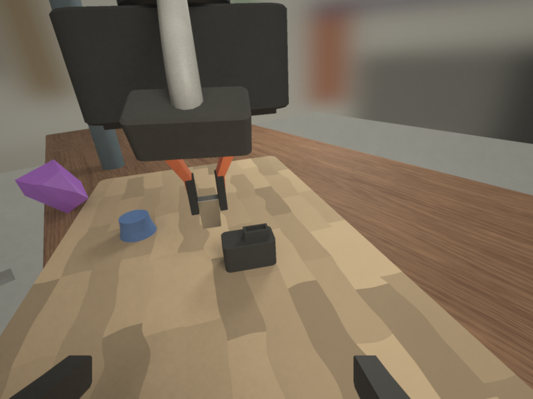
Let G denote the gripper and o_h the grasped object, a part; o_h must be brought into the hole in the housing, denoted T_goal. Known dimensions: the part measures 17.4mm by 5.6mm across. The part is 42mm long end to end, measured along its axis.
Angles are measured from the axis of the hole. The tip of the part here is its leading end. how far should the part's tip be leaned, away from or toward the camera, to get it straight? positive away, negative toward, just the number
-25.5°
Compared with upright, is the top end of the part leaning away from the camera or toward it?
toward
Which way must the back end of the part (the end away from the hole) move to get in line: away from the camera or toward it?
Away from the camera
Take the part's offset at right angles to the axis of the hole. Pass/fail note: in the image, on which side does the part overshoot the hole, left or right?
Left
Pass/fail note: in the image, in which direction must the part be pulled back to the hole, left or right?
Right
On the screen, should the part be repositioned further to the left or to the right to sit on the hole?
It should be repositioned further to the right.
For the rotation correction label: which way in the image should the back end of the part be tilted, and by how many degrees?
Left, 2.8°
